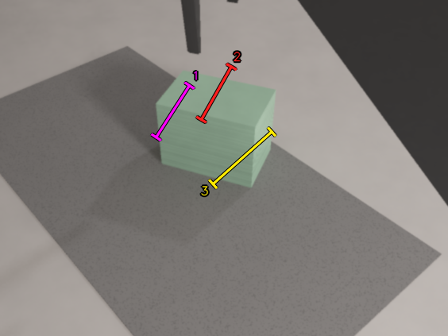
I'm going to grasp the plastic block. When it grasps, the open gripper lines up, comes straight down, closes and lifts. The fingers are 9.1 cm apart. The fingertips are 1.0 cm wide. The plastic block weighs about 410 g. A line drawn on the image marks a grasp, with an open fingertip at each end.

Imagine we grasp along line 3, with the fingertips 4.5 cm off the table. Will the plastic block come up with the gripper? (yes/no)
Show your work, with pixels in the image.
Open fingertips: [212, 184] and [271, 131]
Way in: clear.
The fingers overlap it by 3.0 cm from their tips.
They meet a corner or a slope.
That's too steep for friction to hold.
Answer: no
